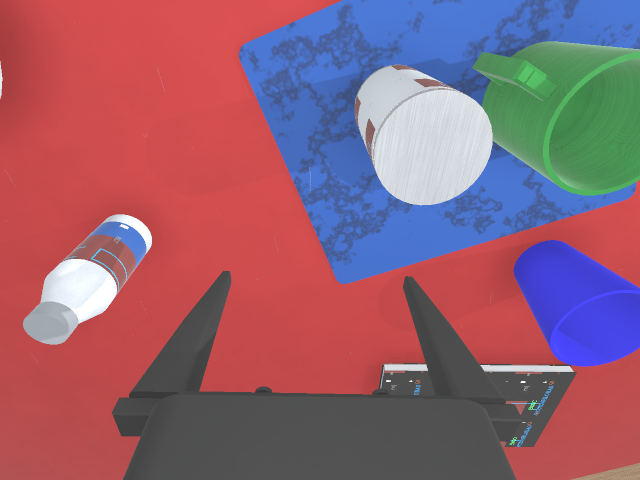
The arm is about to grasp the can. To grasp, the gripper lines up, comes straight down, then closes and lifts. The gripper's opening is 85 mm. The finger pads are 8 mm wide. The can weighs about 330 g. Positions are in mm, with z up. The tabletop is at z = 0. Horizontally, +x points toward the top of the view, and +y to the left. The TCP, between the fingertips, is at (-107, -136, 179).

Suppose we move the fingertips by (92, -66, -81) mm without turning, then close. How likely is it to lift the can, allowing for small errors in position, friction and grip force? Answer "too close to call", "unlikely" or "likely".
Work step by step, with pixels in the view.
Open fingertips: (358, 51) and (511, 58)
Their height above the table: 99 mm
Way in: clear.
Between the pads: nothing. They close 10 mm to the side of it.
Answer: unlikely
